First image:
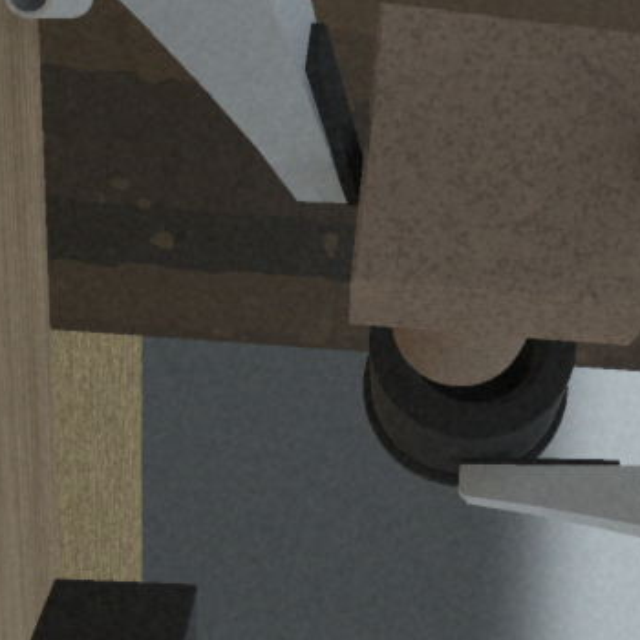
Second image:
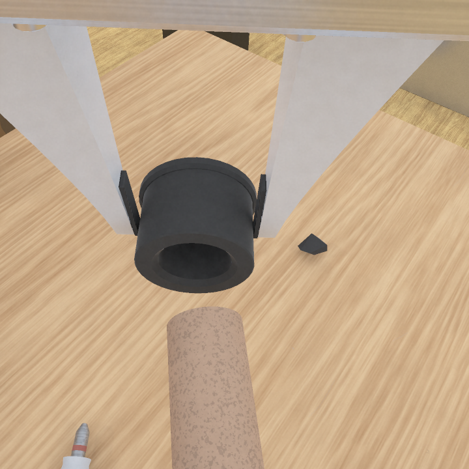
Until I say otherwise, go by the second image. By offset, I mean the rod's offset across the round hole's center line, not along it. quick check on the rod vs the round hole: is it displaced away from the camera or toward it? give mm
away from the camera, 3.1 mm
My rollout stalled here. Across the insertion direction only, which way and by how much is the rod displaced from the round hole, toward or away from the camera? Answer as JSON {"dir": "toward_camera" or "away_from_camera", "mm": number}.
{"dir": "away_from_camera", "mm": 3.1}
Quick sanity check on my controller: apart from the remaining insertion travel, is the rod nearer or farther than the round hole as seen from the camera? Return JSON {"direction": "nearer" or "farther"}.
{"direction": "farther"}
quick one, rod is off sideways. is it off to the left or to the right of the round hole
to the right
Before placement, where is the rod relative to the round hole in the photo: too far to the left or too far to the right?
It's too far to the right.
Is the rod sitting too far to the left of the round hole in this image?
No
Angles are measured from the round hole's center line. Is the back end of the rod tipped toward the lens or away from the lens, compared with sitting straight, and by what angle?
Toward the lens, 3°
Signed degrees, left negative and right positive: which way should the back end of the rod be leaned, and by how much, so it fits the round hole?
-7°
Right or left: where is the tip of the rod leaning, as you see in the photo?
left
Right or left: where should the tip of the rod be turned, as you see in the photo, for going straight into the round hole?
right
